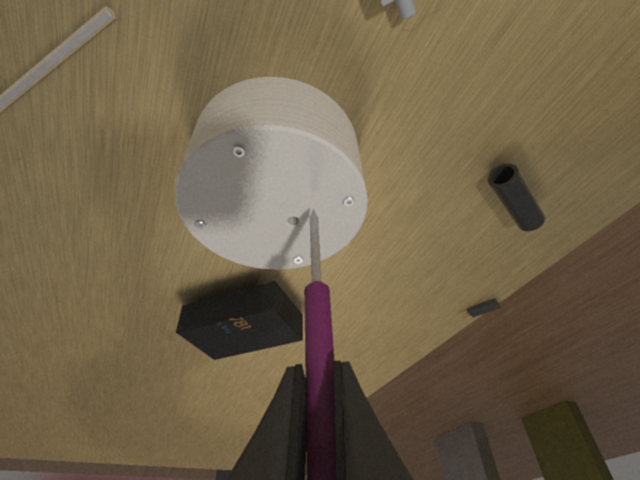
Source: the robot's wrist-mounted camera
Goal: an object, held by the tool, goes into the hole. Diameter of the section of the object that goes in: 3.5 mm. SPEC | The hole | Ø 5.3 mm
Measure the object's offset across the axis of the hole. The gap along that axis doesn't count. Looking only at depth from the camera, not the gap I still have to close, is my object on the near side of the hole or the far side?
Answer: It's on the near side.
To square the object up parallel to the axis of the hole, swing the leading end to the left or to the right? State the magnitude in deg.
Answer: right, 0.3°
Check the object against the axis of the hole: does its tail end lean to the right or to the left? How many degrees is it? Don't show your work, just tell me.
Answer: right, 0.3°
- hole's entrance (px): (293, 222)
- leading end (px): (313, 209)
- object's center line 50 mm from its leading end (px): (318, 316)
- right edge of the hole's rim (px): (299, 222)
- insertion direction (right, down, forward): [-0.04, -0.73, 0.68]
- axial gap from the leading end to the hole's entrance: 4.4 mm
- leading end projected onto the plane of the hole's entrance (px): (313, 202)
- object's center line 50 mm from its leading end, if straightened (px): (317, 316)
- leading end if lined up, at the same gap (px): (293, 229)
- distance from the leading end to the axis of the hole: 14.4 mm
